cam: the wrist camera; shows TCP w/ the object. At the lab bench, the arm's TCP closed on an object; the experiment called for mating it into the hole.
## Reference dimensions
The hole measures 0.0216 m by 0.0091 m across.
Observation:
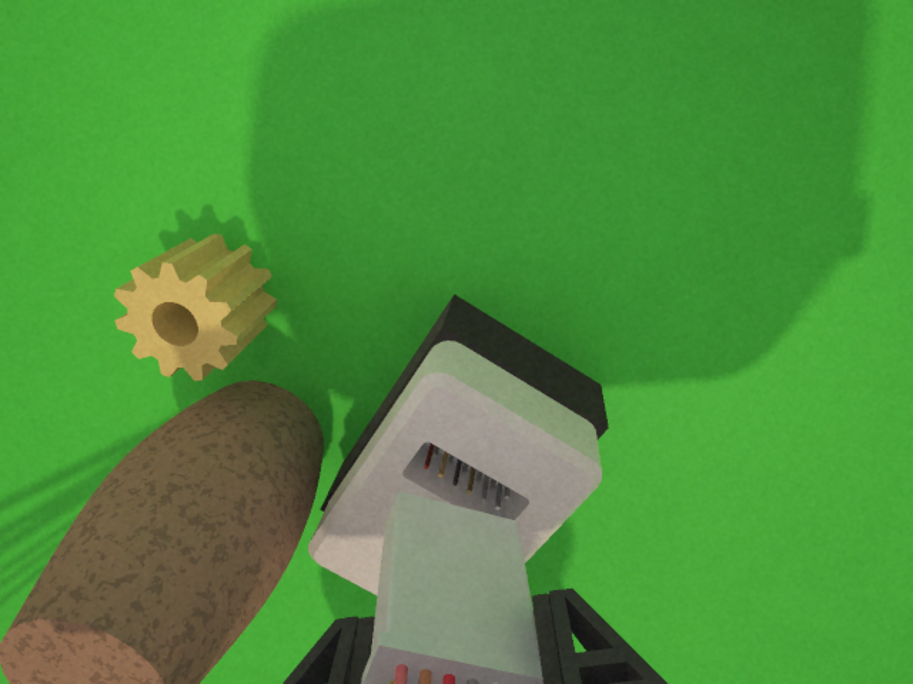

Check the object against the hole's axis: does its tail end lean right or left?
Right

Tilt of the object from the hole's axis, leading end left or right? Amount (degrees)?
Left, 9°

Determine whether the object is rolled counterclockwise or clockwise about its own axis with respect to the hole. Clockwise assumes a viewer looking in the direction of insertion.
Counterclockwise

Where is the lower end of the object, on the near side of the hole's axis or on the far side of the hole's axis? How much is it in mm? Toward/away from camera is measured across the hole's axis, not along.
Far side, 3 mm

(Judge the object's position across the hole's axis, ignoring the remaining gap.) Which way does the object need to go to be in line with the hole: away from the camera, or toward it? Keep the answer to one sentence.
It needs to go toward the camera.

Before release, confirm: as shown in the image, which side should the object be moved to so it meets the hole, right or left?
Right

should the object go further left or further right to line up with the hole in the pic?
further right

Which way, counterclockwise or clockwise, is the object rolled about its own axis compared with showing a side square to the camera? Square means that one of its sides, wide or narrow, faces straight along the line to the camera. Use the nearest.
Clockwise

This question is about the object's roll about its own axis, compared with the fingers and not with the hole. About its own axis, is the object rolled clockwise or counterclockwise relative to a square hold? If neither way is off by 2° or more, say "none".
Clockwise

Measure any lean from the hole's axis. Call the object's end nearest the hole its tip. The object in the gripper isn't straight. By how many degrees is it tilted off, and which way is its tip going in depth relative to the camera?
2°, tip away from the camera
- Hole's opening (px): (465, 488)
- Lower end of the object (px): (451, 524)
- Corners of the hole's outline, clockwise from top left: (425, 439), (531, 501), (503, 533), (400, 474)
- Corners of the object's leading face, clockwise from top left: (398, 489), (519, 520), (501, 557), (383, 529)
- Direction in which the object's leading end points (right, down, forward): [-0.03, -0.41, 0.91]
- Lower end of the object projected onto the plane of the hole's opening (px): (456, 498)
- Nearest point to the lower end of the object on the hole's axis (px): (461, 513)
